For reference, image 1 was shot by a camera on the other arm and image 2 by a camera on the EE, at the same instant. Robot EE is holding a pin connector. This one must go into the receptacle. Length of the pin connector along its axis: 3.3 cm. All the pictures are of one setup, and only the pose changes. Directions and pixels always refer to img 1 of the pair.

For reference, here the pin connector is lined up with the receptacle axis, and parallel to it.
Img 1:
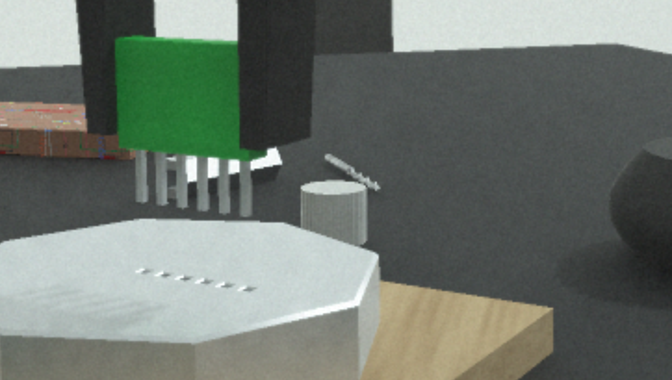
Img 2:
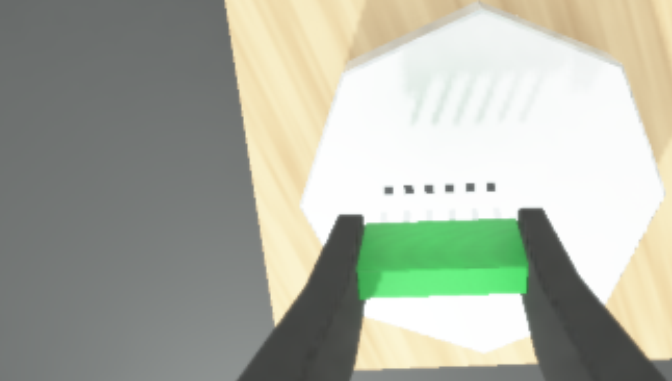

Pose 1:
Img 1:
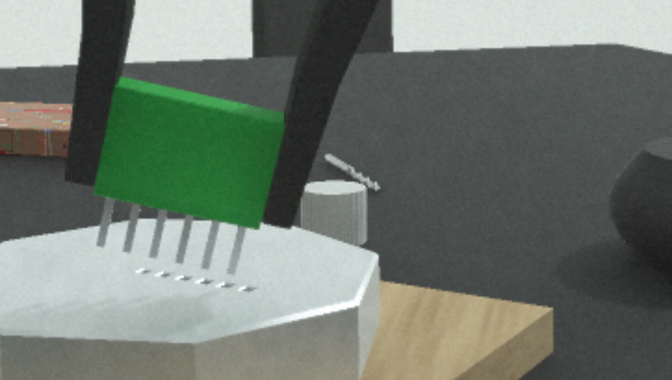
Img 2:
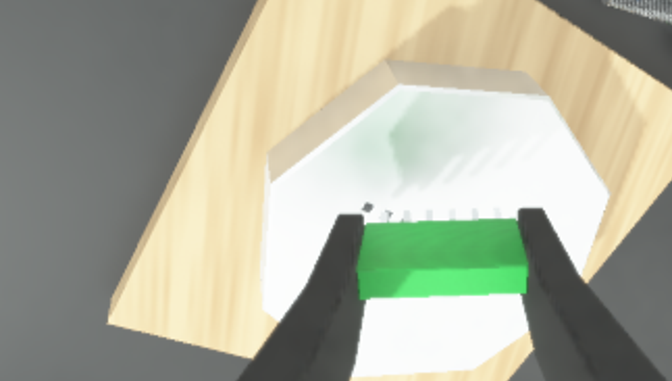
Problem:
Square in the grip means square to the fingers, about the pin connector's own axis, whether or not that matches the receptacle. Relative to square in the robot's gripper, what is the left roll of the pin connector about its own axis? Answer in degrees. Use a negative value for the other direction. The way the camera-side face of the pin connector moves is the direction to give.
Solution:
0
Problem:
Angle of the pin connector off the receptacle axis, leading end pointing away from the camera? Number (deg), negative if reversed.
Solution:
12
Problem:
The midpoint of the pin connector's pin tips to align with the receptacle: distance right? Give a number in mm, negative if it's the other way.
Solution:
5.4
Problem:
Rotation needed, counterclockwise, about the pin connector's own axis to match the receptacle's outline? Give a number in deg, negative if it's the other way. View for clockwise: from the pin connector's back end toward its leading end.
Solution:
-34
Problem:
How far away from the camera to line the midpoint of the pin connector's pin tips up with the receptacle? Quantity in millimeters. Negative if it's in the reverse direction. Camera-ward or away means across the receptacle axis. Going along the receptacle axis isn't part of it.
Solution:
6.8
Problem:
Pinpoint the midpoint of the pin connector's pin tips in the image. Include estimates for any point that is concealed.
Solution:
[166, 258]
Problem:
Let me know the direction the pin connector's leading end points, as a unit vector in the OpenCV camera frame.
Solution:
[-0.23, 0.92, 0.32]
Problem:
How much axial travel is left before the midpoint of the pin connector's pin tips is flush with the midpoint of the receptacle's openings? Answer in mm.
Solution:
6.3 mm

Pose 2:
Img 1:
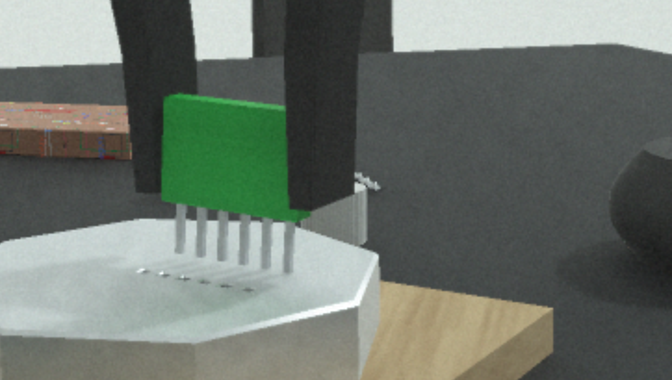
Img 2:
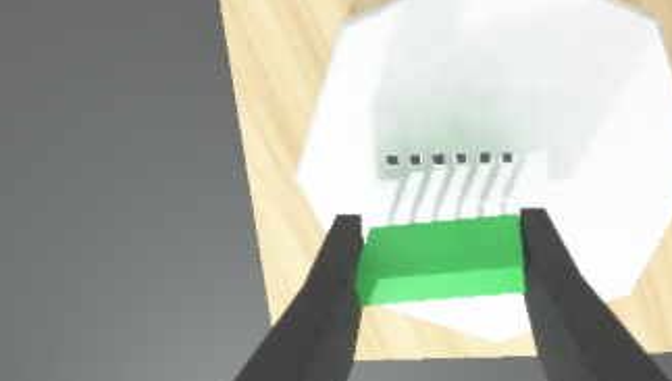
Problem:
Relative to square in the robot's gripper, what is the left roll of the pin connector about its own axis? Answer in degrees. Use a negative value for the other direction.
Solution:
-6
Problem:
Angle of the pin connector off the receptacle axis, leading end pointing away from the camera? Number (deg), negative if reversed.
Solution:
0
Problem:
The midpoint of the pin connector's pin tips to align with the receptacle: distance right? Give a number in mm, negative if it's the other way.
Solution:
-7.7
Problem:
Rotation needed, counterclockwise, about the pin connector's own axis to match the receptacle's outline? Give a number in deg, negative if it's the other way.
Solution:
-6
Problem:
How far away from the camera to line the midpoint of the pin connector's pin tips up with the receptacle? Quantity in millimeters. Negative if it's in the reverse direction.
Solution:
-8.8
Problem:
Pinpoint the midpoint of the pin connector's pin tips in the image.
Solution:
[232, 262]
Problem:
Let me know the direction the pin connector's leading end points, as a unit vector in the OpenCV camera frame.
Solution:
[-0.04, 0.99, 0.15]
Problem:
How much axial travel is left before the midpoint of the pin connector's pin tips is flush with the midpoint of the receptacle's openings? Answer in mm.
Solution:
0.9 mm

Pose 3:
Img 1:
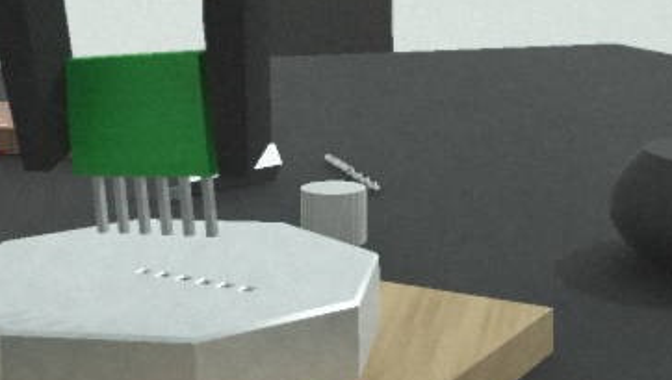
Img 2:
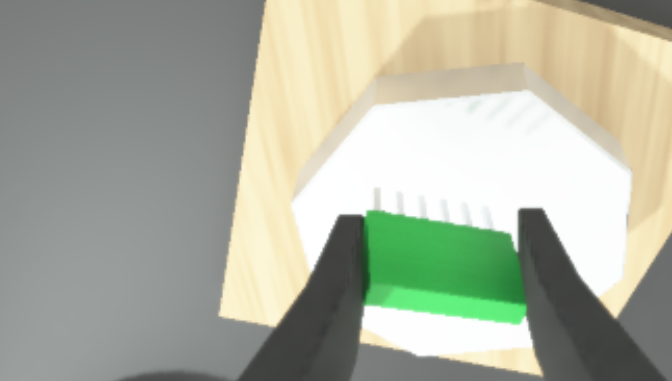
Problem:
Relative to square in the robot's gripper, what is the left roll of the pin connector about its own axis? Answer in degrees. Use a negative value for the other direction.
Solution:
18
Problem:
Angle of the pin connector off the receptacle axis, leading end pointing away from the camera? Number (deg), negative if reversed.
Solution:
-3
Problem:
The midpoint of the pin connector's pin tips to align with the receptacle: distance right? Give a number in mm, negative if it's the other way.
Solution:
7.0
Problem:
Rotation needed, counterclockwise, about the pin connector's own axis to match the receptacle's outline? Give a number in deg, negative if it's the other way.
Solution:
0
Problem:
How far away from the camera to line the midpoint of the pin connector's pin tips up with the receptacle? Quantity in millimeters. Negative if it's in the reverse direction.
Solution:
16.8
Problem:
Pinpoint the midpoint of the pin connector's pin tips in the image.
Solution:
[156, 234]
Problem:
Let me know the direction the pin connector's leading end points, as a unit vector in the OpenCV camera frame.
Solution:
[0.09, 0.99, 0.10]
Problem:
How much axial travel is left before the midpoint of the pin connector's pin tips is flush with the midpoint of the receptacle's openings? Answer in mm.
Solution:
13.7 mm

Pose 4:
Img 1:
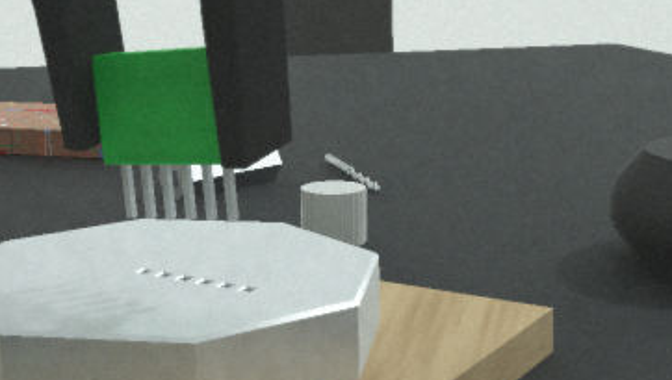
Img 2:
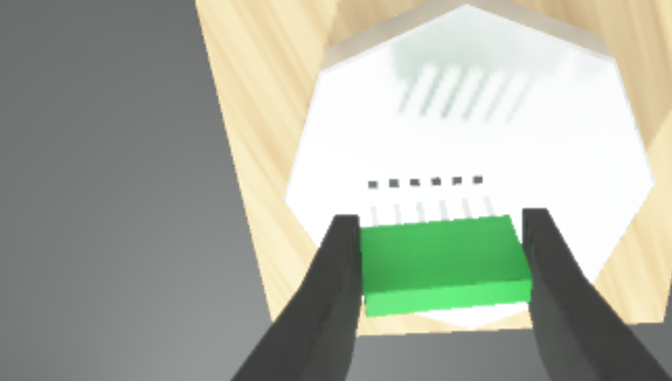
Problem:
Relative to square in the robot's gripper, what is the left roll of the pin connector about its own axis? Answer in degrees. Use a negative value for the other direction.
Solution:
0
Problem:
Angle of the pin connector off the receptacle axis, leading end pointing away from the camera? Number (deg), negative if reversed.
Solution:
-3
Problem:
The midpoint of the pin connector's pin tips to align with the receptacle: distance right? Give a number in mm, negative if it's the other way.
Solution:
2.3
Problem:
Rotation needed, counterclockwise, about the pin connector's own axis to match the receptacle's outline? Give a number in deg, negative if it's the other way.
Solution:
1
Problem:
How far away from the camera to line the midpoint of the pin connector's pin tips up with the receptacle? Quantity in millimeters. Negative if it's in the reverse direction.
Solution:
1.0
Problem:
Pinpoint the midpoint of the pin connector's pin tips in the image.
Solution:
[181, 218]
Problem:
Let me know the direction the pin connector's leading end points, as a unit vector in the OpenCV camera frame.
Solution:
[0.10, 0.99, 0.10]
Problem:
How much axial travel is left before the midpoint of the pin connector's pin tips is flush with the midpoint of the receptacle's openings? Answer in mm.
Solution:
12.7 mm

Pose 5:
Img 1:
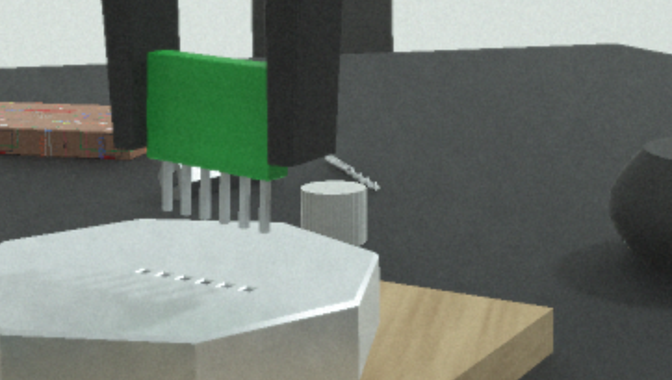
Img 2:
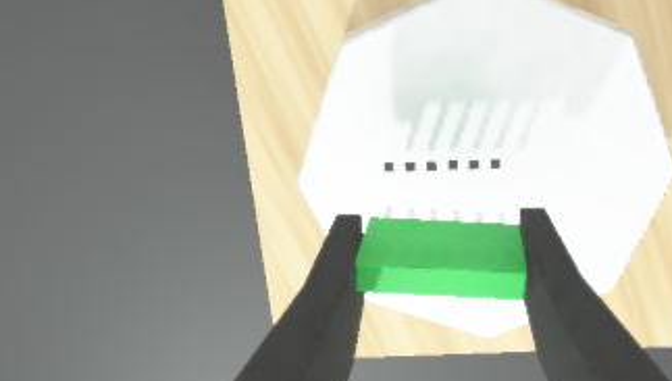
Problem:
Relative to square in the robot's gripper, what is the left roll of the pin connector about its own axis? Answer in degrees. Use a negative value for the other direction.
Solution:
4
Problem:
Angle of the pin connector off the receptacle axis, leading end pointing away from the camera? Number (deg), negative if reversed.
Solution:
2
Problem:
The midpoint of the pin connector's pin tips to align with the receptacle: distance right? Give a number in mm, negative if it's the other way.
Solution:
-4.2
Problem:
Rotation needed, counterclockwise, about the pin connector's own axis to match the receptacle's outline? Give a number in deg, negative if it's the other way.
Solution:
4
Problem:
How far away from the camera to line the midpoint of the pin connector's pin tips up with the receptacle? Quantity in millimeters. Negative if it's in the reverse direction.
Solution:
-6.2
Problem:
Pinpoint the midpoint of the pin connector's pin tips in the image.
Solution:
[214, 221]
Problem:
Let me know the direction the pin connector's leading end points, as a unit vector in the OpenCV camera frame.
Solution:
[-0.02, 0.98, 0.18]
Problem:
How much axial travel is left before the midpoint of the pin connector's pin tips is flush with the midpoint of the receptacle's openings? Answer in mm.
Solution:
10.3 mm
